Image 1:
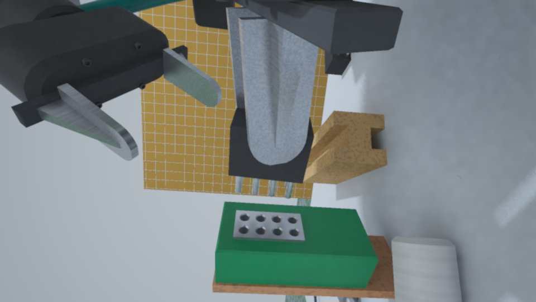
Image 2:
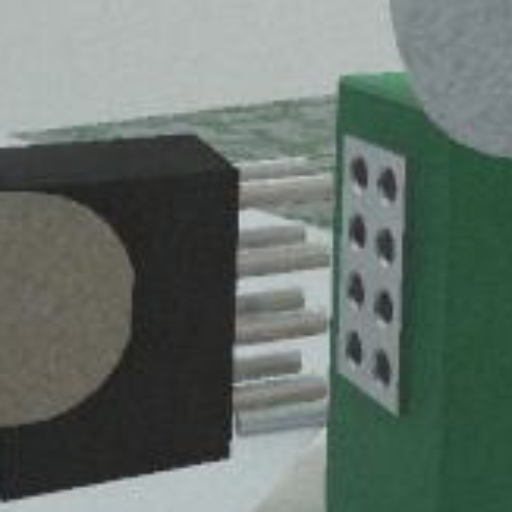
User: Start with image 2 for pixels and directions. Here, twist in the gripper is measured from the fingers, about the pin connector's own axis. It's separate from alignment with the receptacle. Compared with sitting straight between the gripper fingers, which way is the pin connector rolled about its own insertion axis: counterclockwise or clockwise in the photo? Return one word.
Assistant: clockwise
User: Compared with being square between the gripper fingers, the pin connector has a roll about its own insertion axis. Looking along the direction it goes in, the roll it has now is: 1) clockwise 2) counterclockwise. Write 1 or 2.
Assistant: 1
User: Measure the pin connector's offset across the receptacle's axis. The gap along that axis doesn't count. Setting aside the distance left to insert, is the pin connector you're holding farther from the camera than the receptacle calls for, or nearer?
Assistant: Nearer
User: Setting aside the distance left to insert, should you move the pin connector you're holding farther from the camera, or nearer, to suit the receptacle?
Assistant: Farther
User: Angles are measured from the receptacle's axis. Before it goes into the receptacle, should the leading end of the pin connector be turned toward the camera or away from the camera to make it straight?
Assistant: away
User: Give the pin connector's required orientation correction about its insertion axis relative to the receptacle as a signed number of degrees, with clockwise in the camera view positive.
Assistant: -3°
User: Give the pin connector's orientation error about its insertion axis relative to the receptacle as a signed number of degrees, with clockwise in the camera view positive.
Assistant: 3°
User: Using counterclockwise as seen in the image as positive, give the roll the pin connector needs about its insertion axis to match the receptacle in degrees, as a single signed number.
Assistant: 3
